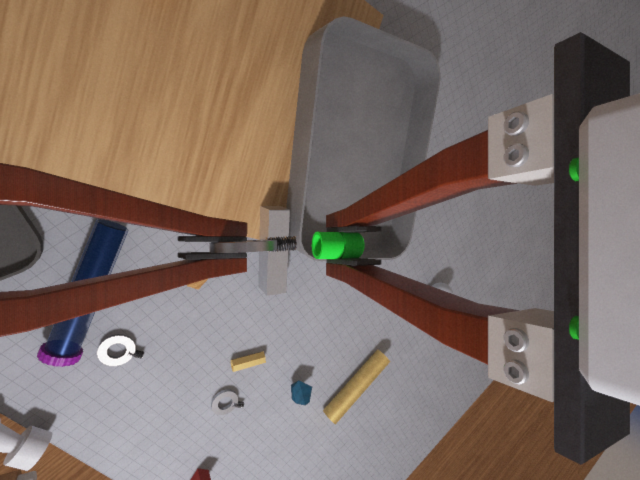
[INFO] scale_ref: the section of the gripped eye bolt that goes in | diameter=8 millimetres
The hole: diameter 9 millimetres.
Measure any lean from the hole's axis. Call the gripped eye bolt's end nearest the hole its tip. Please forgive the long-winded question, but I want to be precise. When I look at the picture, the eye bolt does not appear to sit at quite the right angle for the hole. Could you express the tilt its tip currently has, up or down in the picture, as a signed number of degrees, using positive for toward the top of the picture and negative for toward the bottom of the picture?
+2.7°
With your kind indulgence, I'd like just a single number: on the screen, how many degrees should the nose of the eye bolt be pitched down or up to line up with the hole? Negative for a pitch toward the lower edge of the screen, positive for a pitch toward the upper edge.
-2.7°
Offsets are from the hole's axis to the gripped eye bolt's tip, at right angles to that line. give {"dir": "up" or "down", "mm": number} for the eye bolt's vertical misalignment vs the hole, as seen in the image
{"dir": "up", "mm": 1.0}
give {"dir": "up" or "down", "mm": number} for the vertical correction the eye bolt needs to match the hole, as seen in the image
{"dir": "down", "mm": 1.0}
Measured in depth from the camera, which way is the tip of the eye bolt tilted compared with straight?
Toward the camera
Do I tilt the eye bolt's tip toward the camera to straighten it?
No.
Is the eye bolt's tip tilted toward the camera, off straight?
Yes.
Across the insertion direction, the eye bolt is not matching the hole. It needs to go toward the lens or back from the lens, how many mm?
Toward the lens, 9.6 mm.
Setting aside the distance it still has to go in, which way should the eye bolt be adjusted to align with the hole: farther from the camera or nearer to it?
Nearer
